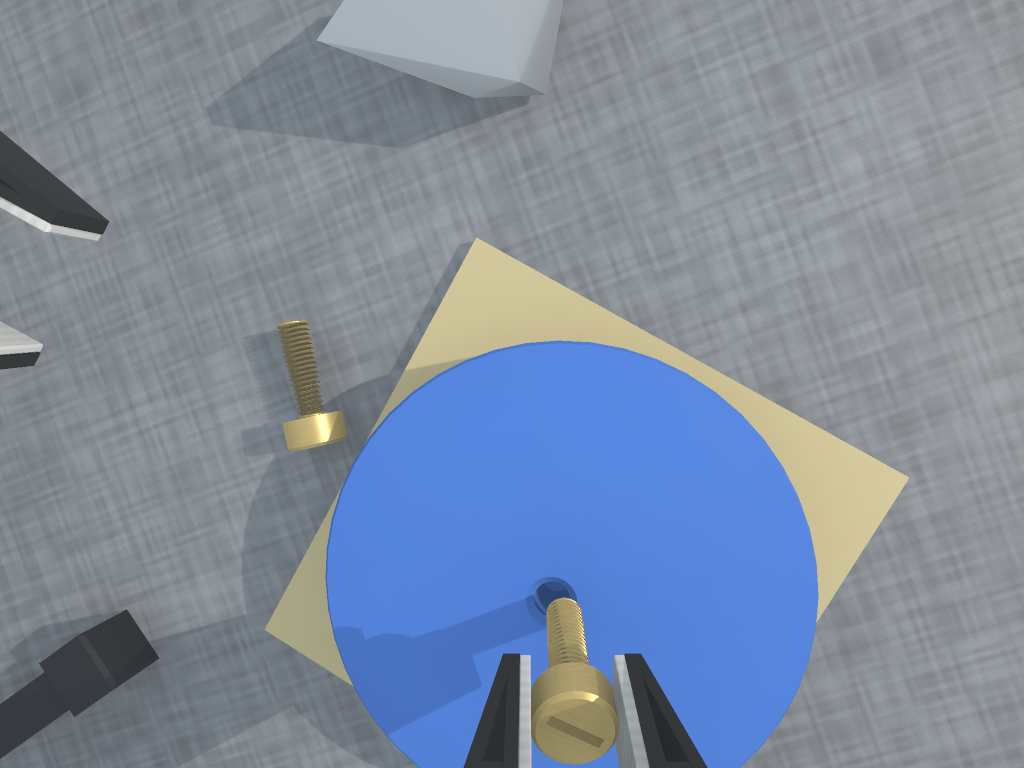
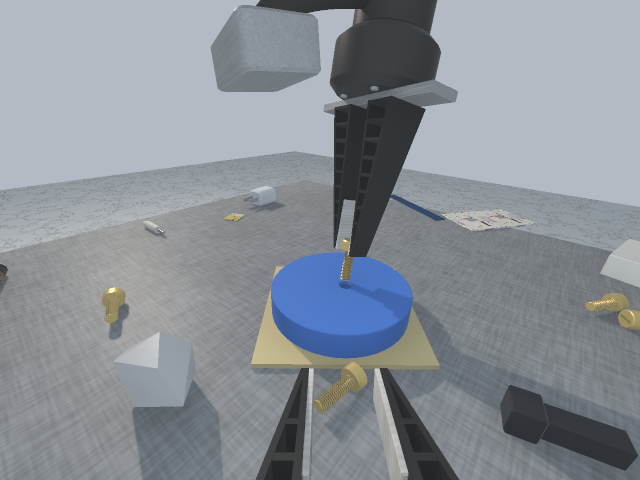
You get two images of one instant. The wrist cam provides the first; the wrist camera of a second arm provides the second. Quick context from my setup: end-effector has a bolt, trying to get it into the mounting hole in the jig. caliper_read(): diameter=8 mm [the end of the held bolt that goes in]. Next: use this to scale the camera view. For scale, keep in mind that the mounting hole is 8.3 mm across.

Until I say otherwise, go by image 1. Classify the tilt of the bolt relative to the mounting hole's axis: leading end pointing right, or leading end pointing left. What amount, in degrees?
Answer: left, 9°
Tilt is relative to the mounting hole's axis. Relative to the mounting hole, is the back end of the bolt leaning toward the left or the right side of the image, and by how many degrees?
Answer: Toward the right side, 9 degrees
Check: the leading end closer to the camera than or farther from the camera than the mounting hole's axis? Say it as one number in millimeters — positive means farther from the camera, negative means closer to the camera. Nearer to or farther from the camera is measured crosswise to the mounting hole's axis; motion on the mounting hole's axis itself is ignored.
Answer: 0
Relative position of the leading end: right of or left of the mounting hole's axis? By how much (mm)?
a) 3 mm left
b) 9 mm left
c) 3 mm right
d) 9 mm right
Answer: c
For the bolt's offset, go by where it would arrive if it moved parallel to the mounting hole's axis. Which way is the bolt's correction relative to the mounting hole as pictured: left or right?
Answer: Left
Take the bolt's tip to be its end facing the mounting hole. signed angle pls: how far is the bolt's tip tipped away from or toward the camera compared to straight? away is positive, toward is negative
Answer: -11°
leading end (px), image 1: [563, 612]
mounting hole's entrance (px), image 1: [551, 602]
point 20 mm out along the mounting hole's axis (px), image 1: [543, 642]
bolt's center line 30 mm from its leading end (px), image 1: [573, 718]
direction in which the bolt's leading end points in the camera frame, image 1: [0.00, -0.26, 0.97]
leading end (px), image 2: [344, 279]
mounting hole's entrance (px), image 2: [345, 284]
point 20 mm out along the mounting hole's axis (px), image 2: [347, 263]
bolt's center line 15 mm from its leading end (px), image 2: [348, 261]
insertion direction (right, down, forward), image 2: [-0.03, 0.90, 0.43]
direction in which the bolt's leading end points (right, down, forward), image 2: [-0.16, 0.96, 0.23]
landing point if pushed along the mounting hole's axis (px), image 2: [344, 282]
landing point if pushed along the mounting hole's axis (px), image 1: [564, 606]
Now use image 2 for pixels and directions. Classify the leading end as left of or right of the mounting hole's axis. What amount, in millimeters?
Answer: left, 1 mm
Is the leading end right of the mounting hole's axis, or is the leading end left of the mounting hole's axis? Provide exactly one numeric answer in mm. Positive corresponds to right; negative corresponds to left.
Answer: -1
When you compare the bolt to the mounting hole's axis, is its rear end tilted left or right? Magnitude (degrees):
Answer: right, 6°
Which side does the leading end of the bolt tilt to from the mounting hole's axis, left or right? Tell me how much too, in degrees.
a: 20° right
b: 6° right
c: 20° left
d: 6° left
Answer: d
